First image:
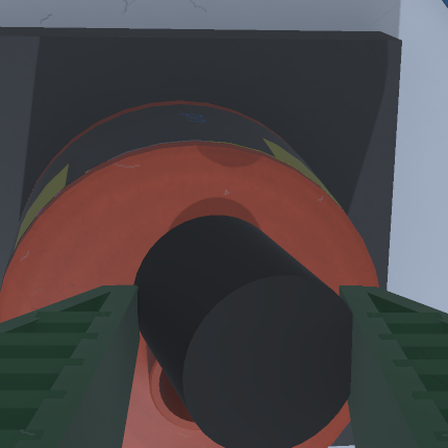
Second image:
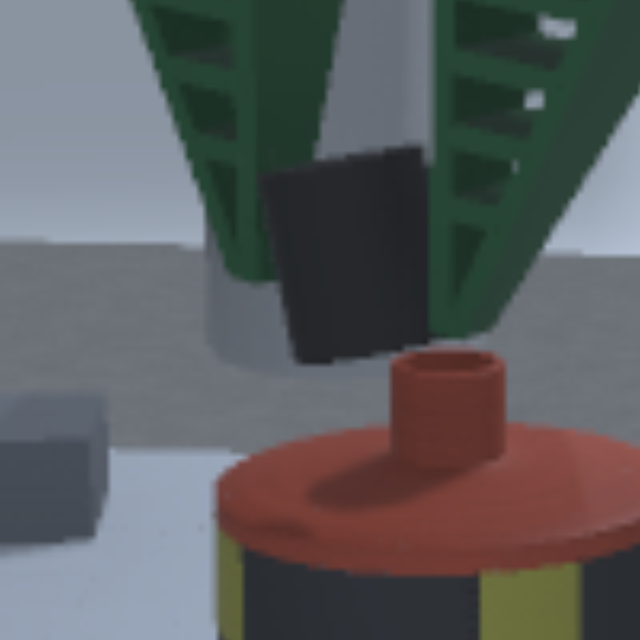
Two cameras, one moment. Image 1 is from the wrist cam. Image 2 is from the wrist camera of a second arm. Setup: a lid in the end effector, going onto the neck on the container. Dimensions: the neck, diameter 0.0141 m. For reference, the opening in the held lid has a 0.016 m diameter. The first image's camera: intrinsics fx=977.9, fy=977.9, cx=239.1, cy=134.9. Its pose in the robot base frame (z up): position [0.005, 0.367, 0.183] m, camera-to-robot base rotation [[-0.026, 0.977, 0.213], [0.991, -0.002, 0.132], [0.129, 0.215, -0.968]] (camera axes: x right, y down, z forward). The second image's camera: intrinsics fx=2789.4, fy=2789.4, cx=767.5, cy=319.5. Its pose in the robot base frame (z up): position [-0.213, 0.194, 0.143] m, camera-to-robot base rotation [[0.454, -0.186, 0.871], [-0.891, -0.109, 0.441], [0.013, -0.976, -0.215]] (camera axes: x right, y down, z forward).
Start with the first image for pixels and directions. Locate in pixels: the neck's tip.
(202, 382)
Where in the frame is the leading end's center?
(209, 290)
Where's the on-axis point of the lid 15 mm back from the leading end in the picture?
(250, 338)
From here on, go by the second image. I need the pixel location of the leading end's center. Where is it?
(377, 346)
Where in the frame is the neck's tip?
(447, 361)
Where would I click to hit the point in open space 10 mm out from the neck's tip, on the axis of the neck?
(446, 281)
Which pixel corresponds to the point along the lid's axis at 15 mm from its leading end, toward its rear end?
(352, 221)
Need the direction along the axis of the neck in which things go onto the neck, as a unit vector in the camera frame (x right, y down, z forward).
[-0.01, 0.98, 0.22]
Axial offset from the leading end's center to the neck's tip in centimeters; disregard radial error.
0.5 cm
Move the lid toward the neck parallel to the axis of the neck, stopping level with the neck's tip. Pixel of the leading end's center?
(377, 386)
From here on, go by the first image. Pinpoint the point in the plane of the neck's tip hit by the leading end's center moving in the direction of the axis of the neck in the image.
(205, 277)
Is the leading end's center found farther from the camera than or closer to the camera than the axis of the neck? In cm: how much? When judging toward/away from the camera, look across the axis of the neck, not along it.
1.4 cm closer
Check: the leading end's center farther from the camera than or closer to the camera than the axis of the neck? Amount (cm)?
1.4 cm closer
